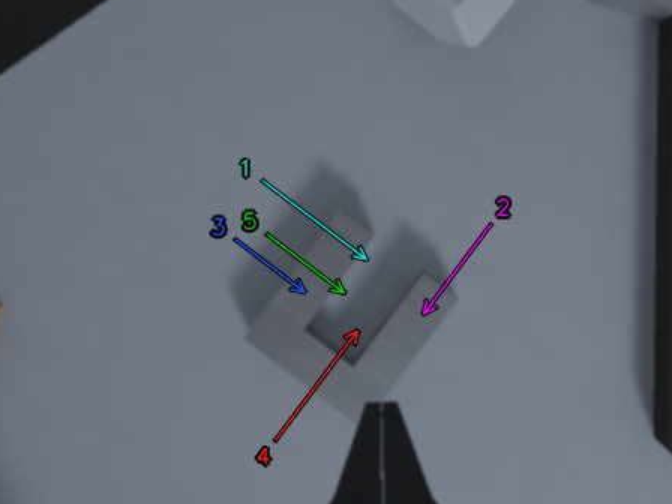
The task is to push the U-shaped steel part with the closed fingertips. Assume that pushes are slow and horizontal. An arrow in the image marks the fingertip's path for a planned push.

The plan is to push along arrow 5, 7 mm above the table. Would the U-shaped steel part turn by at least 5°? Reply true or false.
true
